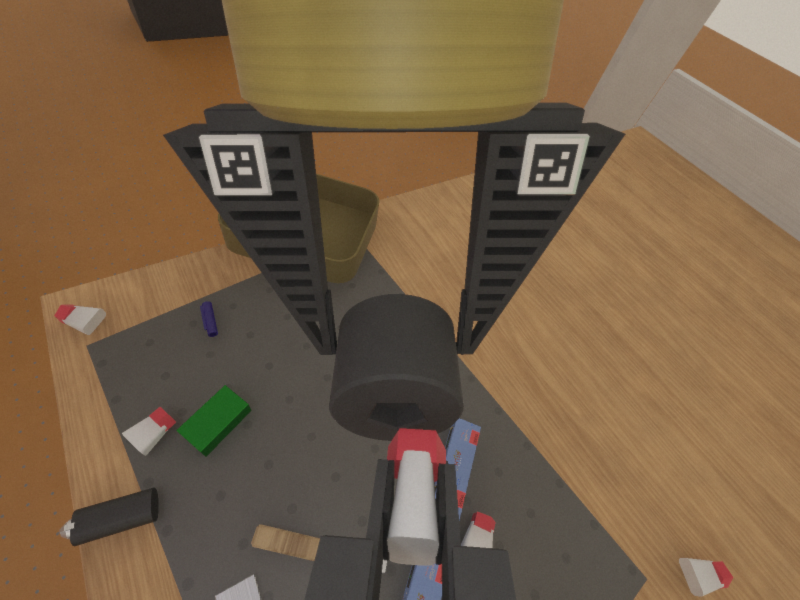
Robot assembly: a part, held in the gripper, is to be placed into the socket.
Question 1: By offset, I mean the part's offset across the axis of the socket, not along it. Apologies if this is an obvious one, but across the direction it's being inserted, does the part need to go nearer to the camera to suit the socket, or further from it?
nearer

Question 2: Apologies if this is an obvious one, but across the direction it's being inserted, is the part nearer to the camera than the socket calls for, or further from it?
further

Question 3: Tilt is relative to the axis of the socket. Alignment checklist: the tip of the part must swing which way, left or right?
left

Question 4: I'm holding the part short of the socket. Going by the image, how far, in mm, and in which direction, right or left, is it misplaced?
7 mm, right

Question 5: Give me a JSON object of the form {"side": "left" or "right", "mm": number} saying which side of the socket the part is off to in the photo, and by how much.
{"side": "right", "mm": 7}

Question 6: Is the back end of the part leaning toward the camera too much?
Yes

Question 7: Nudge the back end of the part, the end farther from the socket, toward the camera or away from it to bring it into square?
Away from it

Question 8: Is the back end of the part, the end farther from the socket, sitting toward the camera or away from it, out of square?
Toward the camera
